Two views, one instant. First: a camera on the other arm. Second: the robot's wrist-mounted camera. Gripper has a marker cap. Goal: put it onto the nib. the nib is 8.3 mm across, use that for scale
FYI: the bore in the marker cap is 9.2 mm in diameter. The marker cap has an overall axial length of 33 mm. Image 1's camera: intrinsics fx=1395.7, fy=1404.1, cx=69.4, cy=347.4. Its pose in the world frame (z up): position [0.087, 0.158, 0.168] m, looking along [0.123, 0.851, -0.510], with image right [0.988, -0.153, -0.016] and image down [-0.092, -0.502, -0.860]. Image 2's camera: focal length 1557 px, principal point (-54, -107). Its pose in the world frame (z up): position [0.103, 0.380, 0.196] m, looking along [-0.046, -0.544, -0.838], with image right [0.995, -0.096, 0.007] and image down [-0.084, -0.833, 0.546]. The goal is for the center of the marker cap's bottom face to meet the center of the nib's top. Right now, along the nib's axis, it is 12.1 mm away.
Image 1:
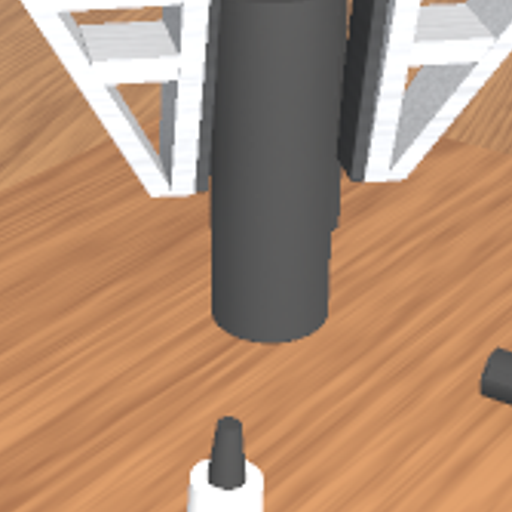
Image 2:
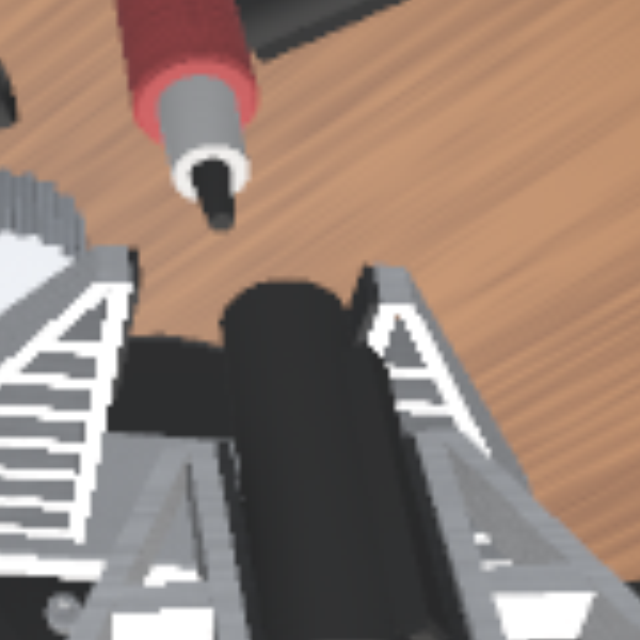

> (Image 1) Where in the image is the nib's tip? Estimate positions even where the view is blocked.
(229, 423)
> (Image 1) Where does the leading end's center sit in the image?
(269, 314)
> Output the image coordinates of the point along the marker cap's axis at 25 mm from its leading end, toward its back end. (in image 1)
(272, 67)
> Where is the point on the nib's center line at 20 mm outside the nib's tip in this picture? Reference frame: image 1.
(238, 243)
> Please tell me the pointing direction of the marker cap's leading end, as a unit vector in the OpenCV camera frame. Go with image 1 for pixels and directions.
[0.07, 0.84, 0.53]
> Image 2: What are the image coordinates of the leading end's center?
(282, 319)
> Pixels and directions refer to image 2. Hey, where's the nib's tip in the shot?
(221, 223)
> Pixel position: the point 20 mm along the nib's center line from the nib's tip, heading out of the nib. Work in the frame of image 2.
(258, 395)
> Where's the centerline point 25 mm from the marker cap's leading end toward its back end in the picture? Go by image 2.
(327, 583)
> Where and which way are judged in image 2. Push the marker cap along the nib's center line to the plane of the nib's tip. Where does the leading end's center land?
(258, 220)
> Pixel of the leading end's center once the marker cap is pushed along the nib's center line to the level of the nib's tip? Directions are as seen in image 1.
(262, 419)
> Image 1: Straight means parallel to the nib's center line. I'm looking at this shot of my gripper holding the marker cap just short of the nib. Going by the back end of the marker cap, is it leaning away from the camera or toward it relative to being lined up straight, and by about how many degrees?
Toward the camera, 2.0°
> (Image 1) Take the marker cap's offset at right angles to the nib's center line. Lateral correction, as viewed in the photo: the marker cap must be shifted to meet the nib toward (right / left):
Left
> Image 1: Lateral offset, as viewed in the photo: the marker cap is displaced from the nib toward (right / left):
Right
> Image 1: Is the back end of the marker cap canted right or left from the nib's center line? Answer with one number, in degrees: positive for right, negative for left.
-2.6
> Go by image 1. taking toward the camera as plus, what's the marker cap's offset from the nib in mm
-1.1 mm
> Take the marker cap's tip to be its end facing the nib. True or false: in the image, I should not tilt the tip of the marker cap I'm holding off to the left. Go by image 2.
False
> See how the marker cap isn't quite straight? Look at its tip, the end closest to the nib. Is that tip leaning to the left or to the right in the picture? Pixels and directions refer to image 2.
Right
